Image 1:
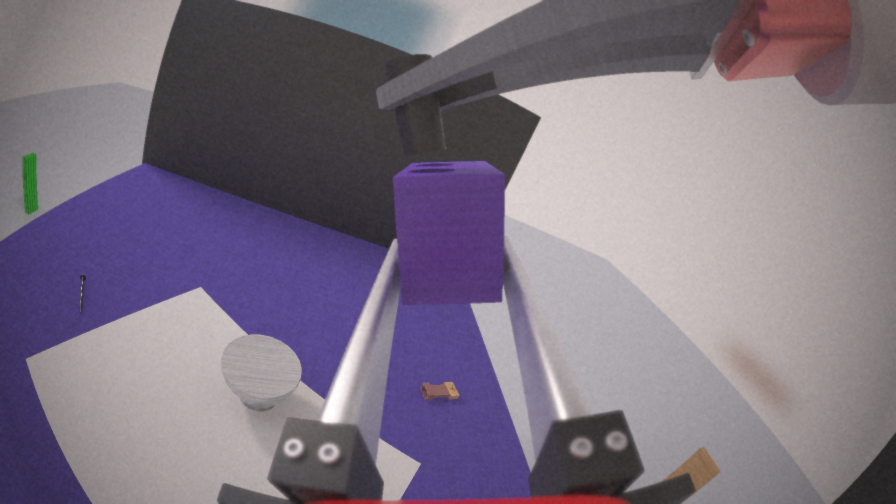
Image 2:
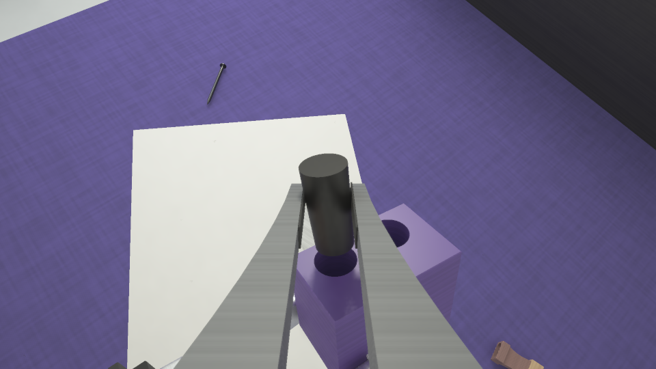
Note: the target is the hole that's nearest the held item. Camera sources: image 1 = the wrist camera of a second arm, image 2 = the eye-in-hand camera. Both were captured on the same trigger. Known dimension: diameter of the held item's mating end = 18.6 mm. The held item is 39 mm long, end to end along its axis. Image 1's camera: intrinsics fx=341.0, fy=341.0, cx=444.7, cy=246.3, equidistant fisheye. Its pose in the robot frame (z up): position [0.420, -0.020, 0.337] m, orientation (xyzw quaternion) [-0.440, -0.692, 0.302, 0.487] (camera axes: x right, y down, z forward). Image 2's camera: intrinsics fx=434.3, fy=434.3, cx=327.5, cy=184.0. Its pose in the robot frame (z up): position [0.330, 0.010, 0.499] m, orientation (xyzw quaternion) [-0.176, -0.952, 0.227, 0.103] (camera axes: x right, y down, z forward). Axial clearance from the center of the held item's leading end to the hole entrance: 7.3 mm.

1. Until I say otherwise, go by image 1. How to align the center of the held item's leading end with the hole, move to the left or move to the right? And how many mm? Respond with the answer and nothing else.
right, 2.3 mm

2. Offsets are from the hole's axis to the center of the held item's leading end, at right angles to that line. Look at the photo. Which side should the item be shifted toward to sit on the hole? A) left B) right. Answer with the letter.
B

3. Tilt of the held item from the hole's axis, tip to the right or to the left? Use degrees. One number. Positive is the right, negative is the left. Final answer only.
+8

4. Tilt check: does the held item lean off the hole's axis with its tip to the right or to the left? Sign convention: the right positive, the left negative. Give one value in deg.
+8

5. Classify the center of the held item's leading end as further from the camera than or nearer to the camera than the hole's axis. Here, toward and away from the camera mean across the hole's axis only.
further

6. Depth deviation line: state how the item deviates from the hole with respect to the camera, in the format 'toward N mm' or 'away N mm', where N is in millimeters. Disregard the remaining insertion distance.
away 1.7 mm

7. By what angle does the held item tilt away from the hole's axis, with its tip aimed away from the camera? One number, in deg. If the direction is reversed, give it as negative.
-1

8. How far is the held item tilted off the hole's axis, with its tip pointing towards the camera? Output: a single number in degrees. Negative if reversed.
+1
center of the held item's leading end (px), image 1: [425, 152]
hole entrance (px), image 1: [431, 170]
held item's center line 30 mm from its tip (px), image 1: [412, 82]
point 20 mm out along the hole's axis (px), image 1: [430, 121]
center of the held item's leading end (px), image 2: [334, 243]
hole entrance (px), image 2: [335, 259]
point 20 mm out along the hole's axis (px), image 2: [333, 227]
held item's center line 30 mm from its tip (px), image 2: [326, 185]
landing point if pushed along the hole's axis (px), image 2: [335, 255]
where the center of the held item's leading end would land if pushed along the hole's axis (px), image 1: [426, 170]
